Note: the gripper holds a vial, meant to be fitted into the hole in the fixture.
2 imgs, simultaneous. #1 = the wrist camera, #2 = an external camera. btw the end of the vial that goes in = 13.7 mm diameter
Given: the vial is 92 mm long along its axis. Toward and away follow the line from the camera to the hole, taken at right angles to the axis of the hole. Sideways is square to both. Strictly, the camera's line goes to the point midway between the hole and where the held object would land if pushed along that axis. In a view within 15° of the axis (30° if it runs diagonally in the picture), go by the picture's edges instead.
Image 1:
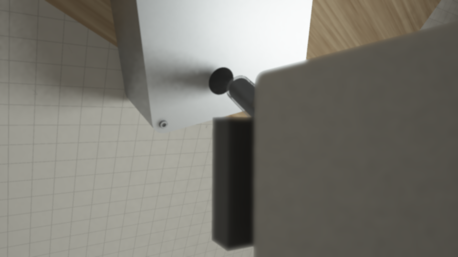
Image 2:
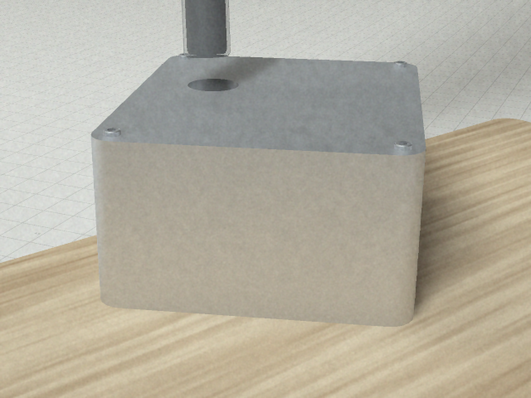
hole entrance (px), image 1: [221, 81]
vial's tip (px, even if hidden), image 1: [237, 87]
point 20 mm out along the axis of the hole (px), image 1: [242, 94]
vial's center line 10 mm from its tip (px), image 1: [246, 95]
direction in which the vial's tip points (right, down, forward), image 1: [-0.40, -0.49, 0.78]
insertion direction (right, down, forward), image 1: [-0.52, -0.41, 0.75]
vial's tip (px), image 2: [207, 56]
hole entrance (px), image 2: [213, 84]
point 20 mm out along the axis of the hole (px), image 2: [212, 18]
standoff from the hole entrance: 10 mm
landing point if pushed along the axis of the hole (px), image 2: [207, 88]
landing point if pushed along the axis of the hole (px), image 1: [228, 81]
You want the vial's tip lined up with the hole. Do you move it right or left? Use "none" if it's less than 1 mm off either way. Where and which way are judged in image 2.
right
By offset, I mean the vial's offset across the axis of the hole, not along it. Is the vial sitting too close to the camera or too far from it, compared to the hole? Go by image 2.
Too close
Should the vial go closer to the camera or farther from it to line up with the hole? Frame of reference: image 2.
Farther
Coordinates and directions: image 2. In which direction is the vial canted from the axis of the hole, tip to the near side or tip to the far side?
near side
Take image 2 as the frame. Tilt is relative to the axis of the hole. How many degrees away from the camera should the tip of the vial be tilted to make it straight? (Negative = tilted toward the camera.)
8°
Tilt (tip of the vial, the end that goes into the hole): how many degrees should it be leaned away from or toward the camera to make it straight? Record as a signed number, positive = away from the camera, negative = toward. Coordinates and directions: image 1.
-4°
